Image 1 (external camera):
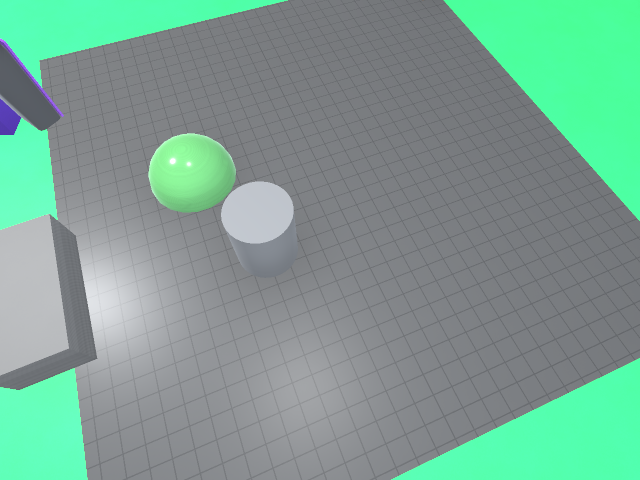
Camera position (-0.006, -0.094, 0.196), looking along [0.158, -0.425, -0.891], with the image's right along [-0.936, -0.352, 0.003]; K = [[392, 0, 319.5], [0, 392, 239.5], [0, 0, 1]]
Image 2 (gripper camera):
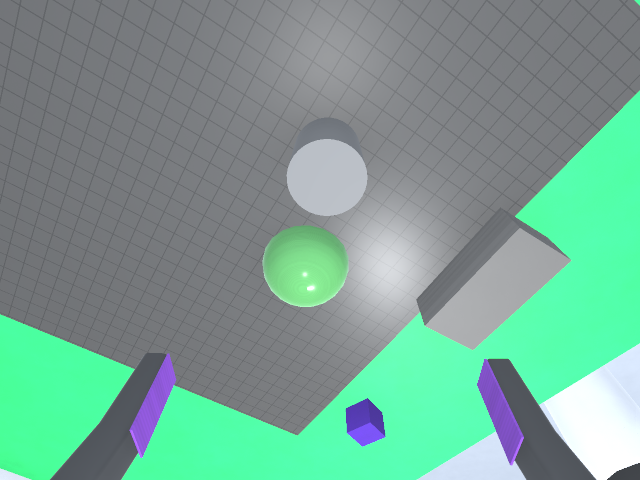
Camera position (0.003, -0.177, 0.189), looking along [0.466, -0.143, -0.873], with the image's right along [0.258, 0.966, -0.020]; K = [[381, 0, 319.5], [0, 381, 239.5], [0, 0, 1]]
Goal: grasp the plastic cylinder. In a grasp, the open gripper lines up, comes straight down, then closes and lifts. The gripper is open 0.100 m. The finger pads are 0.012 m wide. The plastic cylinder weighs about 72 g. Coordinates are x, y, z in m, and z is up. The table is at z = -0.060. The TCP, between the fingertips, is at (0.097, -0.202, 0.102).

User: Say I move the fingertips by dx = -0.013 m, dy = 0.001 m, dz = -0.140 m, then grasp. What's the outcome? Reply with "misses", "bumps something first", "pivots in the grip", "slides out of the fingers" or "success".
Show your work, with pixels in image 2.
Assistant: Open fingertips: (244, 180) and (402, 181)
Their height above the table: 0.021 m
Way in: clear.
The fingers overlap it by 0.032 m from their tips.
Width at the pads: 0.040 m
Once gripped, the pads press on it about 20° from head-on.
Weight: about 72 g
Center of mass: (327, 163), 0.013 m horizontally from the middle of where it's gripped
The pads can hold that.
Answer: success

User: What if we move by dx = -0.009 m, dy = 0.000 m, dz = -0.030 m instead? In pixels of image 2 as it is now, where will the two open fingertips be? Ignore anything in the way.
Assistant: (190, 289) and (451, 293)

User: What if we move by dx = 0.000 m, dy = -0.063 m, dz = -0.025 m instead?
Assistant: (53, 345) and (297, 349)

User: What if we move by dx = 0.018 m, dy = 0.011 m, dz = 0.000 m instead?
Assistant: (225, 398) and (516, 403)

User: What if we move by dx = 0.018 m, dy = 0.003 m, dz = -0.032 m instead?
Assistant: (225, 336) and (464, 339)

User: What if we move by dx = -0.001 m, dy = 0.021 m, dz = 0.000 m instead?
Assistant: (231, 352) and (548, 357)

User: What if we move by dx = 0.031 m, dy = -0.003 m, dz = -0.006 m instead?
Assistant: (207, 413) and (472, 417)

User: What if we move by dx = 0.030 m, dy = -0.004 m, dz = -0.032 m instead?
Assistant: (221, 358) and (449, 362)

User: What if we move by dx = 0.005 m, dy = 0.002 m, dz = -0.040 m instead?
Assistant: (216, 300) and (454, 303)
